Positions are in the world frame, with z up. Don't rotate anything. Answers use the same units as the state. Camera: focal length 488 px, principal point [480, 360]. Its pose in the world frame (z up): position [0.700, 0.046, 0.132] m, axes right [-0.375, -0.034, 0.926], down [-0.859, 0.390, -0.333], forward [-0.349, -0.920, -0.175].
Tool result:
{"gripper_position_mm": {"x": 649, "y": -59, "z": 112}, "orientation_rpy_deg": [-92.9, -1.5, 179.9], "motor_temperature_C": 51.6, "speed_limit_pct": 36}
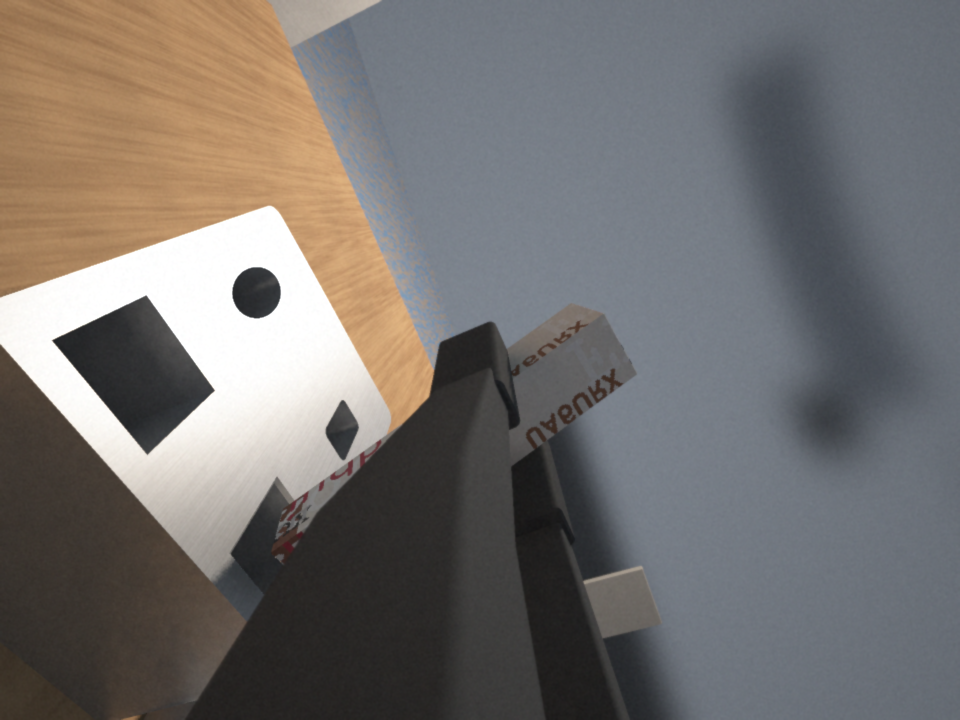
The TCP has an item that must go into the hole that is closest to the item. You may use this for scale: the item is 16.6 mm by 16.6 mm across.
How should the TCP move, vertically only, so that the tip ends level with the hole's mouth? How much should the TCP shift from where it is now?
{"x": 0, "y": 0, "z": -6}
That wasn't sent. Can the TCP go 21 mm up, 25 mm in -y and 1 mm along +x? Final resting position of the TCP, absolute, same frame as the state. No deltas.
{"x": 650, "y": -84, "z": 133}
